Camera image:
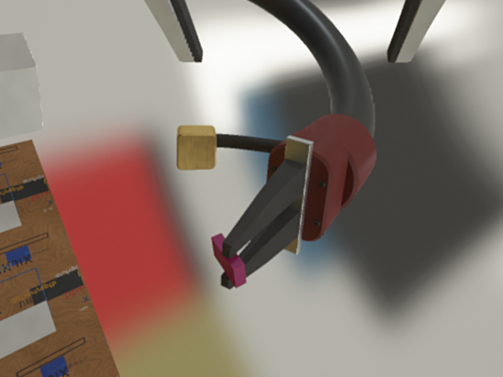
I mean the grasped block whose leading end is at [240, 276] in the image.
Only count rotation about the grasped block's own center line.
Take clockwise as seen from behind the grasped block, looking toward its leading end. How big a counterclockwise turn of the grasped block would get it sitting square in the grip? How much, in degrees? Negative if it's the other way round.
9
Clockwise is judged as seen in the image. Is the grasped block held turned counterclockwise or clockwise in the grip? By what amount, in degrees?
counterclockwise, 9 degrees
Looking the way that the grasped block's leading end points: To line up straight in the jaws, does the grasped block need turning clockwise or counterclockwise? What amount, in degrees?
counterclockwise, 9 degrees
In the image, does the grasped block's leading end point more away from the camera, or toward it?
toward
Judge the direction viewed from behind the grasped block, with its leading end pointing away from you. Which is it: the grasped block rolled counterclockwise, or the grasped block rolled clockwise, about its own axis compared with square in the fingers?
clockwise
